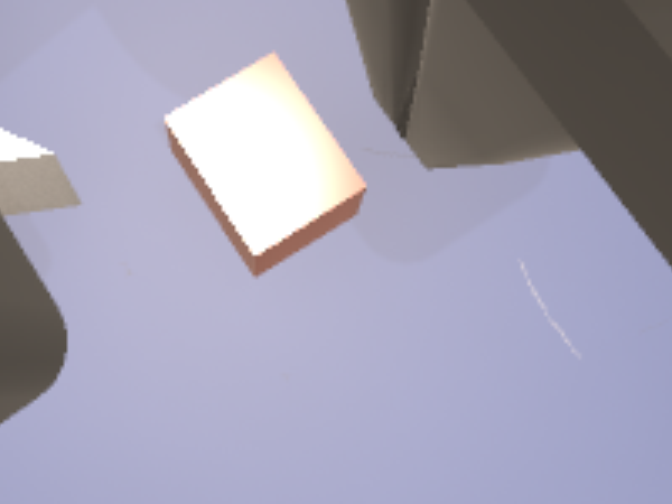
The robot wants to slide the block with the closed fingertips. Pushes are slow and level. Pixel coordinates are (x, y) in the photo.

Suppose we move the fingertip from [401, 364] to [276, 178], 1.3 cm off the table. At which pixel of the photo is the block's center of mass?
[264, 168]

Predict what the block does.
It slides along with almost no turn.
